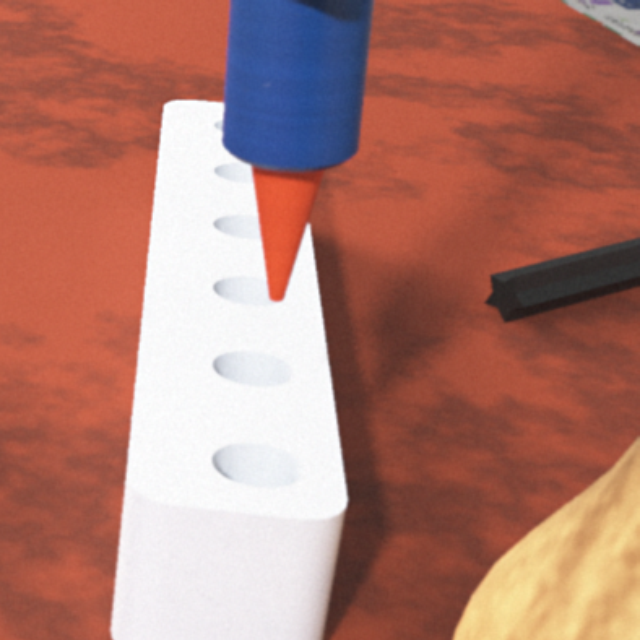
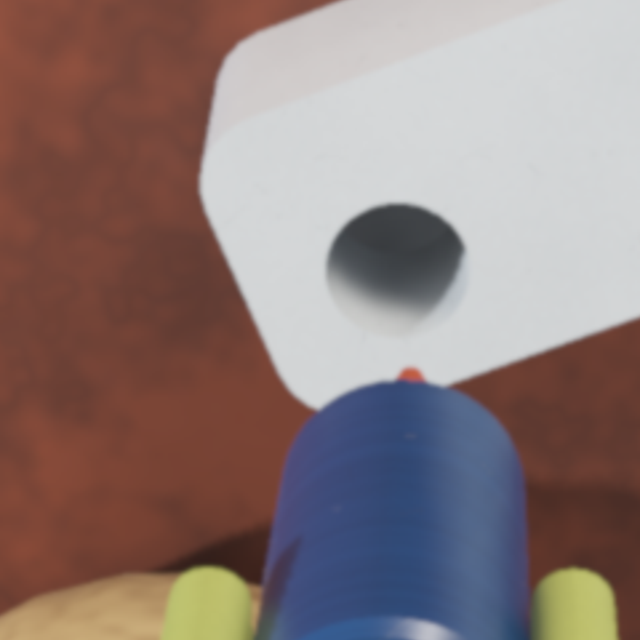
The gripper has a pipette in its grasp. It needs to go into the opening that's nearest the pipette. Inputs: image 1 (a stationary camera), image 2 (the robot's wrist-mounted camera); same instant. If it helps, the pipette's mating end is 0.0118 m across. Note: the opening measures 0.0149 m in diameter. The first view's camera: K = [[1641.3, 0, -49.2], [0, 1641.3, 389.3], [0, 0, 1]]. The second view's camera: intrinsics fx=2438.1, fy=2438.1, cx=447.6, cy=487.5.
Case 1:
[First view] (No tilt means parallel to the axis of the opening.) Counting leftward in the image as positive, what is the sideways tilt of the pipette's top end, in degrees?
3°
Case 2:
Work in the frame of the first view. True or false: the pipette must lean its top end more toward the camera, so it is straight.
False
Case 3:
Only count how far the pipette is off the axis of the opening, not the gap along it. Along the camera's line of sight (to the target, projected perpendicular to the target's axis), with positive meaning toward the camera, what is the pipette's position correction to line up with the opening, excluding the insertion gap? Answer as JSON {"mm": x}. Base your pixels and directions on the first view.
{"mm": 1.1}
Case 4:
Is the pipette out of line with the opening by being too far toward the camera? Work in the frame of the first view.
No
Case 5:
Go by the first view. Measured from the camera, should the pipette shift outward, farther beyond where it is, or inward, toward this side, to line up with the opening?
Inward
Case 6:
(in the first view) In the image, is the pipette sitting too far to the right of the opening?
No
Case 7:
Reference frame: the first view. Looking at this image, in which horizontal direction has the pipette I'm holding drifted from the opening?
To the left.
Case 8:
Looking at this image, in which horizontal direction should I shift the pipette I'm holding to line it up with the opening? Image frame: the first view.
To the right.
